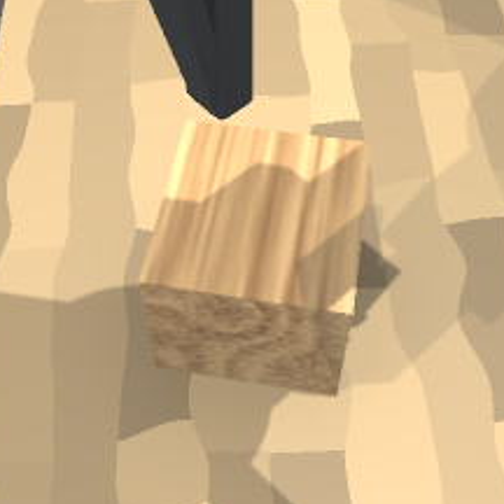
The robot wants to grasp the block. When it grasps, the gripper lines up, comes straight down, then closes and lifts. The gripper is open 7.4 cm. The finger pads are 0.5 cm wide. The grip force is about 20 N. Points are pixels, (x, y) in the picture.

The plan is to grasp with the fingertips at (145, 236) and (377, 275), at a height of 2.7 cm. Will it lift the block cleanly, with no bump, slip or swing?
Yes.
